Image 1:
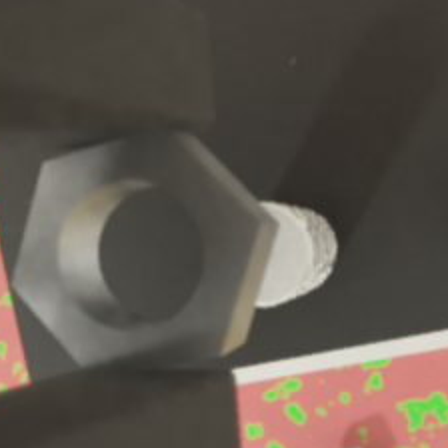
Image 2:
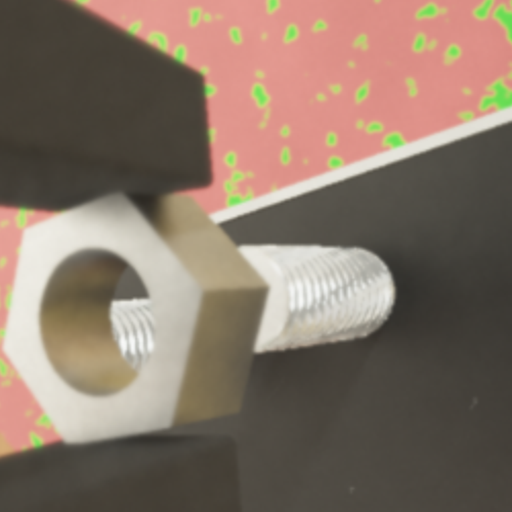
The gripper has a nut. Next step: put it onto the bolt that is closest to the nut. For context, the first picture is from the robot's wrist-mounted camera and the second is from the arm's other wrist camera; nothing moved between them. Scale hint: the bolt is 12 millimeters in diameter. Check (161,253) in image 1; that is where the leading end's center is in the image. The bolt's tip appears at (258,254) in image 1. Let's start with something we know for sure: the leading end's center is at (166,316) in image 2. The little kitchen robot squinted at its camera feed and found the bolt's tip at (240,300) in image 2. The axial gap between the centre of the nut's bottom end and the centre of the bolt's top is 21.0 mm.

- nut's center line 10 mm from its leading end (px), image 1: (129,255)
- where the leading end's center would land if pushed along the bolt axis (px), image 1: (211,249)
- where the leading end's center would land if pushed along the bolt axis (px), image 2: (284,306)
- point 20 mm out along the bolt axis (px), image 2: (127,308)
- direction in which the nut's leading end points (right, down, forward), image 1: [0.42, -0.03, 0.91]
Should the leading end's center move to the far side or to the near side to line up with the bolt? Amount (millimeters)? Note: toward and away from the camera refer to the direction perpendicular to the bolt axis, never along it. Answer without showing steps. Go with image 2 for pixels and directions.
5.2 mm to the far side
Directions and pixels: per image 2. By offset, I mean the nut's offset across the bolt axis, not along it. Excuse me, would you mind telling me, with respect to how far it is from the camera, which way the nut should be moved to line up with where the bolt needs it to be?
Farther from the camera
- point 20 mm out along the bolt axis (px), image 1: (220,259)
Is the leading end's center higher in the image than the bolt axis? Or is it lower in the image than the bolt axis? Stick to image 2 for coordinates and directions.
lower
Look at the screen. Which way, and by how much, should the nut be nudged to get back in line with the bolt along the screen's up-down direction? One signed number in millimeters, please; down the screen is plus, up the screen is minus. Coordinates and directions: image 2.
-1.0 mm
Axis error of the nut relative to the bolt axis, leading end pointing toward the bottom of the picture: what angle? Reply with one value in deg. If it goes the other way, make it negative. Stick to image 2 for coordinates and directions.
0.0
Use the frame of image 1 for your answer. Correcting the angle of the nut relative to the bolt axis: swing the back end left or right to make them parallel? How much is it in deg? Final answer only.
0.0 degrees
